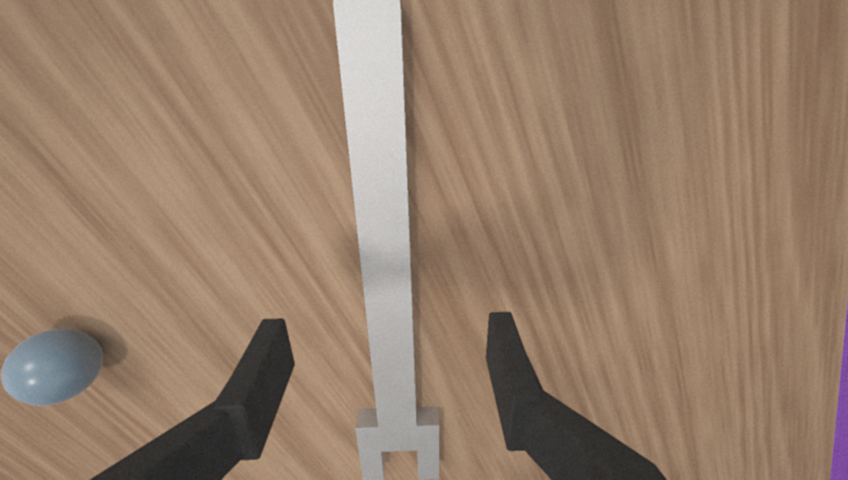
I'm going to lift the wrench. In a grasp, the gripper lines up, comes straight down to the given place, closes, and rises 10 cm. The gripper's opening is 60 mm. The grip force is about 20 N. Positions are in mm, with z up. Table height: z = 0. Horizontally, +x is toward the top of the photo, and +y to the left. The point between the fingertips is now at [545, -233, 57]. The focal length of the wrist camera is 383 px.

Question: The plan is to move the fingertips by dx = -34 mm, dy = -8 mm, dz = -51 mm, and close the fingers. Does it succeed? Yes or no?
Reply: Yes
